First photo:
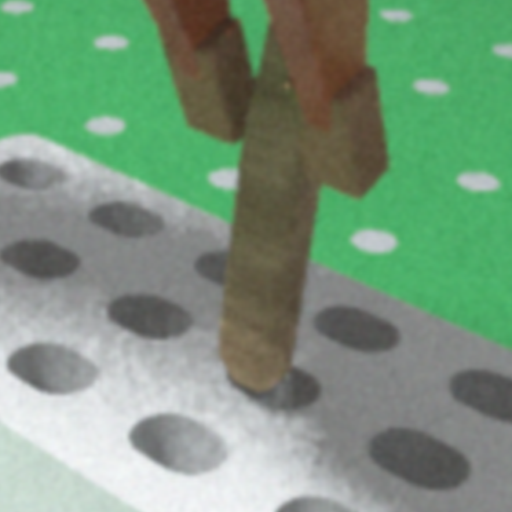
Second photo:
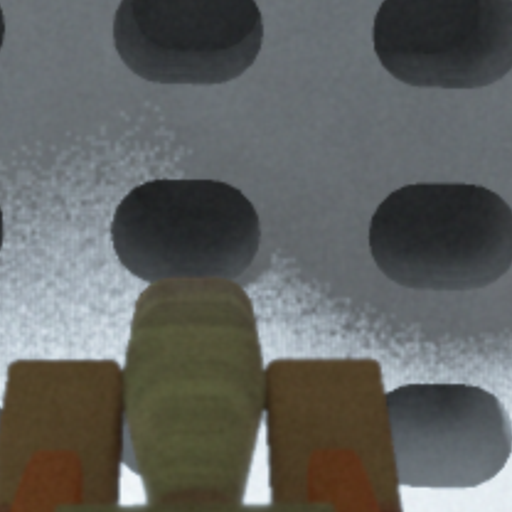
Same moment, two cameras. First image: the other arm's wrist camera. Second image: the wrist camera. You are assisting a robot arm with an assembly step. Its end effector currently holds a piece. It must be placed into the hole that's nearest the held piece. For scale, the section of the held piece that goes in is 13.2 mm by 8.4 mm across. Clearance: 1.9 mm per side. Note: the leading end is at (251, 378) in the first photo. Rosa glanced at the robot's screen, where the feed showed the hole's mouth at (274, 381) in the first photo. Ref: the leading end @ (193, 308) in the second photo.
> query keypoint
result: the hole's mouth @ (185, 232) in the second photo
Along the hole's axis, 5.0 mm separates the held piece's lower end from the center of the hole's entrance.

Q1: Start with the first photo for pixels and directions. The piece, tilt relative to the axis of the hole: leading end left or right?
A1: Left

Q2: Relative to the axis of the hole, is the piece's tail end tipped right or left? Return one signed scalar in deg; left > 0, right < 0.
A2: -3.9

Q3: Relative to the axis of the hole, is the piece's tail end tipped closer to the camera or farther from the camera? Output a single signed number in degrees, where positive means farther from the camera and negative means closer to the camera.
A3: 2.6

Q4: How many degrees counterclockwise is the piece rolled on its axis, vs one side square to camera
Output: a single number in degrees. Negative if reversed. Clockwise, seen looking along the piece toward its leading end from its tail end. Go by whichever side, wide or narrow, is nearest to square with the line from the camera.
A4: -35.2

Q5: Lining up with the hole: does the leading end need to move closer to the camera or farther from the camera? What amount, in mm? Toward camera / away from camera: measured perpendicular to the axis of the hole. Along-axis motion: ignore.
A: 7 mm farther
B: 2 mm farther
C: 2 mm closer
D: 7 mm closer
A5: A

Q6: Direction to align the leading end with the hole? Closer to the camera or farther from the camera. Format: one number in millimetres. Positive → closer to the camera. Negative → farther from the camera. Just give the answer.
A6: -7

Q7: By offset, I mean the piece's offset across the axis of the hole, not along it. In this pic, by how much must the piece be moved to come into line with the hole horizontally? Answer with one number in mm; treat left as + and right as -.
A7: -4 mm

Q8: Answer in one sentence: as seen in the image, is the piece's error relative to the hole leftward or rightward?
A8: Its error is leftward.
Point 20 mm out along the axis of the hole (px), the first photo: (281, 278)
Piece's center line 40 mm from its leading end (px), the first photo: (283, 144)
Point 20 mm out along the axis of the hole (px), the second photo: (179, 275)
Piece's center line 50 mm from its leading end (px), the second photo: (194, 424)
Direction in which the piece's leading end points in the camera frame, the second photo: [0.00, 0.00, 1.00]
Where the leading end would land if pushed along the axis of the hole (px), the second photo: (194, 297)
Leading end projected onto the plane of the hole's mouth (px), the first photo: (249, 403)

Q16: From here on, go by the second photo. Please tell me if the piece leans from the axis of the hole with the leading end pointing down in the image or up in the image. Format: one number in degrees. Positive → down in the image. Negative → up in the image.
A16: 4.5

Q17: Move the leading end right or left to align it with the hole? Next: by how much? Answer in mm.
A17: Left, 1 mm

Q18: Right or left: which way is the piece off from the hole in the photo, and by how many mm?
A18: Right, 1 mm

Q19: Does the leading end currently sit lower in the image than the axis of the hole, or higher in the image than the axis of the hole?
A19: Lower

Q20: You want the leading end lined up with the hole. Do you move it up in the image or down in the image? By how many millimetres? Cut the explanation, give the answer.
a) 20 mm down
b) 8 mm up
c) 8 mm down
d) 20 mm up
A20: b
